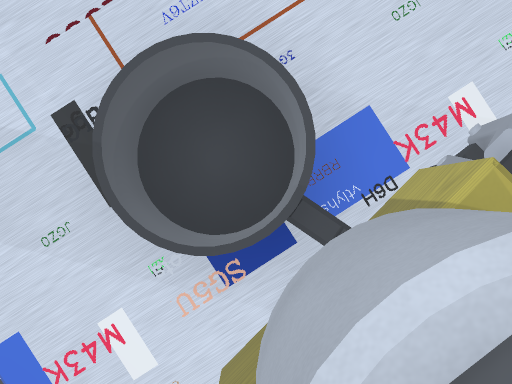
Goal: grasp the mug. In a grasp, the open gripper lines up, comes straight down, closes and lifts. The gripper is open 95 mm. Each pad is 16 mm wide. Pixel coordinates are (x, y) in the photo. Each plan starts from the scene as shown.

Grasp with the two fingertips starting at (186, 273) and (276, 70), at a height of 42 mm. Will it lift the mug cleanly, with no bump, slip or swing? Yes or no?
Yes

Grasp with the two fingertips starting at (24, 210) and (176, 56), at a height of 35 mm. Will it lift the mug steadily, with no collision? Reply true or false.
false

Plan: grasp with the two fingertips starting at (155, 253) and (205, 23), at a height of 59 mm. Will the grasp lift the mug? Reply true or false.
true
